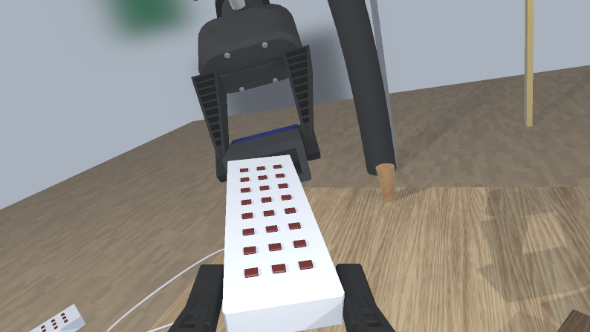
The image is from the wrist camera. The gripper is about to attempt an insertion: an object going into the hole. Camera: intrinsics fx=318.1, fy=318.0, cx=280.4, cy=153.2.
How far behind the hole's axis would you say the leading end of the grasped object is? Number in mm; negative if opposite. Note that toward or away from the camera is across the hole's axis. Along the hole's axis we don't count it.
-4

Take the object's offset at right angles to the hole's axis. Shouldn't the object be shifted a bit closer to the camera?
No
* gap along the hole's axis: 9 mm
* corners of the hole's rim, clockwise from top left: (231,163), (295,147), (302,174), (240,189)
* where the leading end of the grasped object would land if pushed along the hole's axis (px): (260,163)

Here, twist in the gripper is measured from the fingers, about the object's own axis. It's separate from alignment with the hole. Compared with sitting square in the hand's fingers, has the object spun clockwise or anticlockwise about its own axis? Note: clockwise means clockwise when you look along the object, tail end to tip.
anticlockwise
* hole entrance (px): (267,169)
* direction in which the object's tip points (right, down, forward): [-0.14, -0.40, 0.91]

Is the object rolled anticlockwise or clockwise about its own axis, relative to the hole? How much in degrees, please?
11 degrees clockwise

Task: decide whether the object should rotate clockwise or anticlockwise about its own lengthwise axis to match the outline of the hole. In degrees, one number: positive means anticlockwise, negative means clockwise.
11
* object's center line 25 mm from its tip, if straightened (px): (257,182)
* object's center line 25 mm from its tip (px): (262,186)
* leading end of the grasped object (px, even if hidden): (259,167)
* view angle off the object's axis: 27 degrees

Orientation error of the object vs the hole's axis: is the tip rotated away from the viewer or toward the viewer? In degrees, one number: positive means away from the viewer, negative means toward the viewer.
-4

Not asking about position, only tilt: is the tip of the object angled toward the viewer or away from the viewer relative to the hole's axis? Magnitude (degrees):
4 degrees toward

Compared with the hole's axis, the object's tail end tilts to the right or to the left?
right

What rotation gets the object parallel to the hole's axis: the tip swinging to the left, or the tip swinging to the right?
right

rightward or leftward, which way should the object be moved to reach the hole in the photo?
rightward

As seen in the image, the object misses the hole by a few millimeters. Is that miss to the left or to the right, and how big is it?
To the left, 5 mm

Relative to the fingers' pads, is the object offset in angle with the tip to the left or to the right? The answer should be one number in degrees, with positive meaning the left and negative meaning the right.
8

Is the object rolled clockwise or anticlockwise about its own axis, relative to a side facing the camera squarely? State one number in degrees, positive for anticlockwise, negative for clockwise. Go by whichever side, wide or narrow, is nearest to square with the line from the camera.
-4
